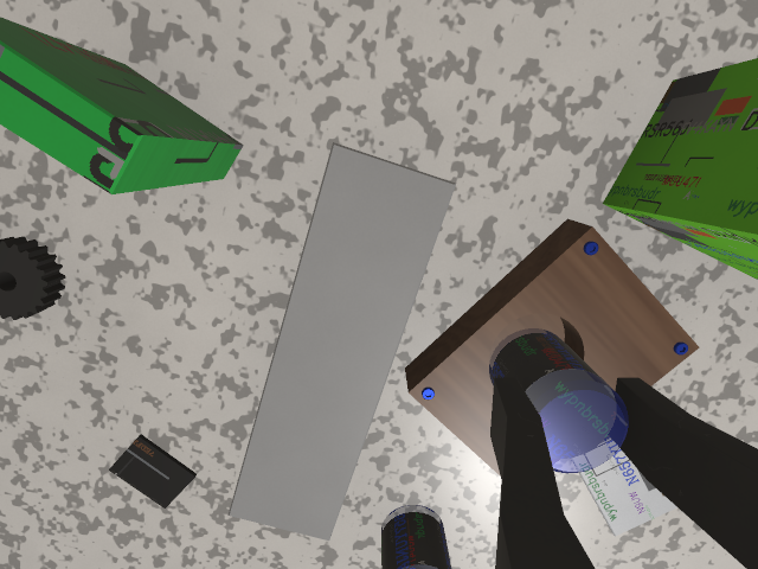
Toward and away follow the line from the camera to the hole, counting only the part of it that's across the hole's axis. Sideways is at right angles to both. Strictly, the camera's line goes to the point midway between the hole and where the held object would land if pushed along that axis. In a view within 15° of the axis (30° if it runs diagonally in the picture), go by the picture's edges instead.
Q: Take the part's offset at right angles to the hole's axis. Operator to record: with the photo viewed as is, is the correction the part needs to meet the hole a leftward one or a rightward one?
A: Rightward
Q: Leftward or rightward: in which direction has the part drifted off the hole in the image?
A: Leftward
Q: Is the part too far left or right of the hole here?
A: left
